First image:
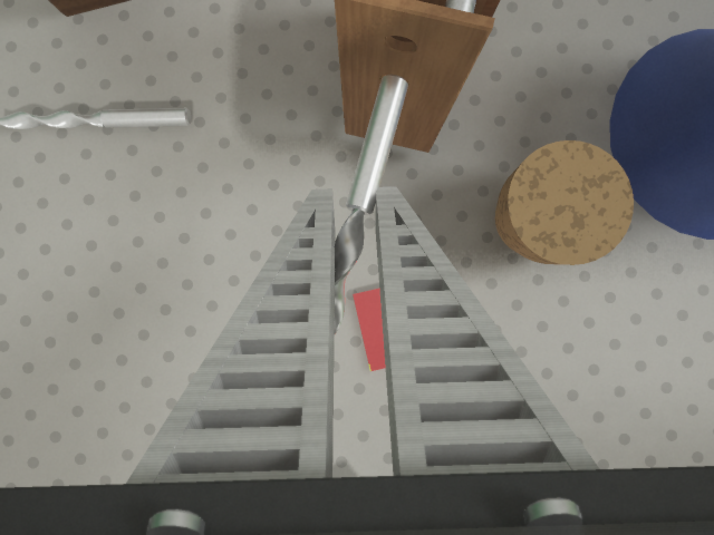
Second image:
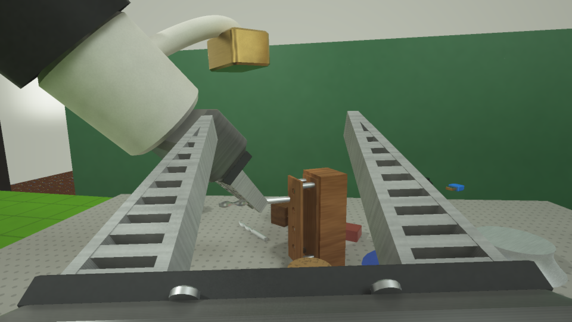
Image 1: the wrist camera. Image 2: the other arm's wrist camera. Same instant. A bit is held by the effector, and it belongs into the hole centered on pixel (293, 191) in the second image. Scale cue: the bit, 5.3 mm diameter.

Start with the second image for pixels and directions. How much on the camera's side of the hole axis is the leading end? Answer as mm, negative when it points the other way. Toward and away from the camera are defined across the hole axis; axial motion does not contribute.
-1.4
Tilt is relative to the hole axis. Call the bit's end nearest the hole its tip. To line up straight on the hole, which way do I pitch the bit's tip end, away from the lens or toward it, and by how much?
Away from the lens, 2°
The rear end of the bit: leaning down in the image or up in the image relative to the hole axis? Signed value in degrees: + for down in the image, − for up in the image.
-3
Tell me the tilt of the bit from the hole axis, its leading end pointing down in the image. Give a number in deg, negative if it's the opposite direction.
3
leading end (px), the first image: (395, 79)
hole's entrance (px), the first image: (400, 44)
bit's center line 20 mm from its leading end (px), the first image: (367, 178)
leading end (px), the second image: (289, 199)
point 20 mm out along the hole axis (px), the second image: (271, 194)
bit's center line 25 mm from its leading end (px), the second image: (261, 201)
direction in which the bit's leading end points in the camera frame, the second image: [0.94, -0.03, 0.34]
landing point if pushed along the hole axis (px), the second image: (293, 198)
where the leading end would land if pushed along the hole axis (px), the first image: (400, 59)
